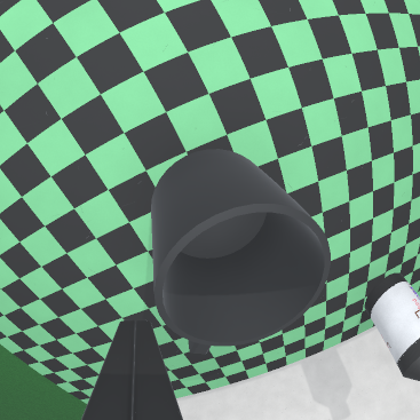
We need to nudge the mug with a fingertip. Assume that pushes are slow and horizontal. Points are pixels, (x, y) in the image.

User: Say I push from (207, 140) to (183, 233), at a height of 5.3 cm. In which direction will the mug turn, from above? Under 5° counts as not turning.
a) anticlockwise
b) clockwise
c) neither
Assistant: a
